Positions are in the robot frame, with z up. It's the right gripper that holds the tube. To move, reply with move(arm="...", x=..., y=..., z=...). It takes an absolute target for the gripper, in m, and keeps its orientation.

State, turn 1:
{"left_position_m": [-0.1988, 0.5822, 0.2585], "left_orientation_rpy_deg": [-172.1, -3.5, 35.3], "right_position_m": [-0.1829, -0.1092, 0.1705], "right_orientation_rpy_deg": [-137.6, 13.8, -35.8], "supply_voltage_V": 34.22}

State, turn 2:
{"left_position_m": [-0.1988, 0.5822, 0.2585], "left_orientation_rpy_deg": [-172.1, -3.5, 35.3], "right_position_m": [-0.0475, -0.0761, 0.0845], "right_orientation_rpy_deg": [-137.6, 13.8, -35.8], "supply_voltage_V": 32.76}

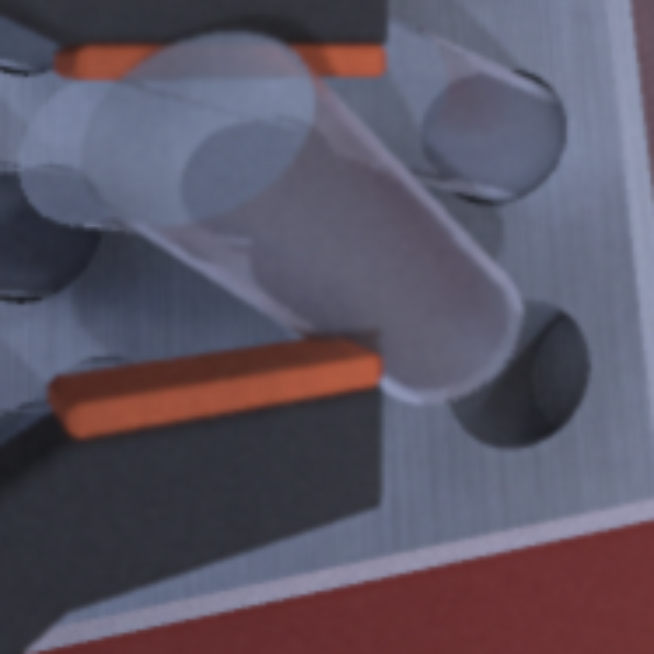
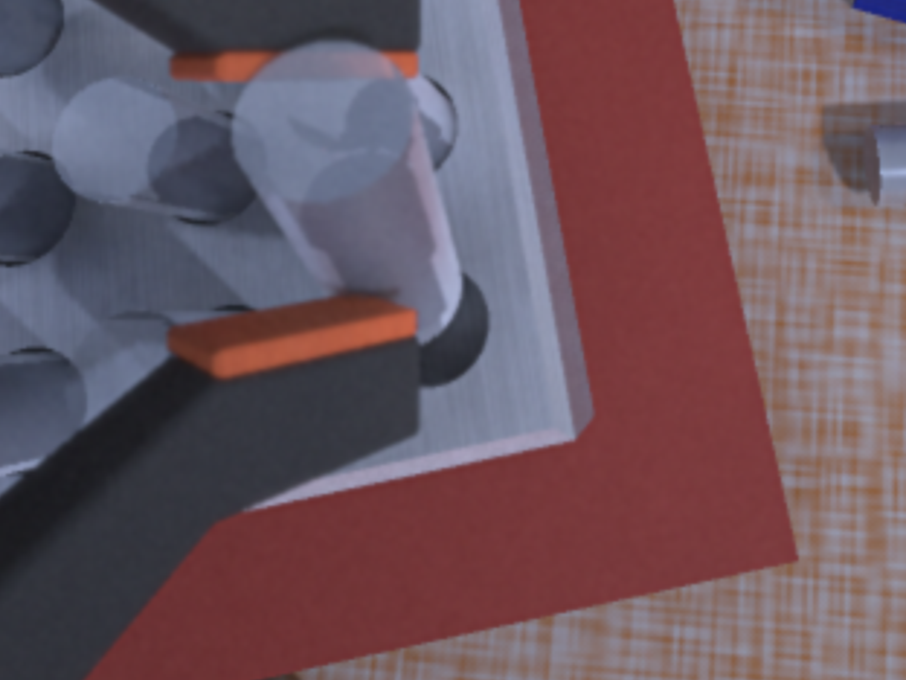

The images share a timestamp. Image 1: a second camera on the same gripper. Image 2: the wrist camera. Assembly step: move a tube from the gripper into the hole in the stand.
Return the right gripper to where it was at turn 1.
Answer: move(arm="right", x=-0.1829, y=-0.1092, z=0.1705)
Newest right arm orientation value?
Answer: [-137.6, 13.8, -35.8]
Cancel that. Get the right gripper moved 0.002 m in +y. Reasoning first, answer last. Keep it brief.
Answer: Now at [-0.0475, -0.0761, 0.0845]
Move by [0.0000, 0.0020, 0.0000]
x: -0.0475 + 0.0000 = -0.0475
y: -0.0761 + 0.0020 = -0.0741
z: 0.0845 + 0.0000 = 0.0845
=> move(arm="right", x=-0.0475, y=-0.0741, z=0.0845)
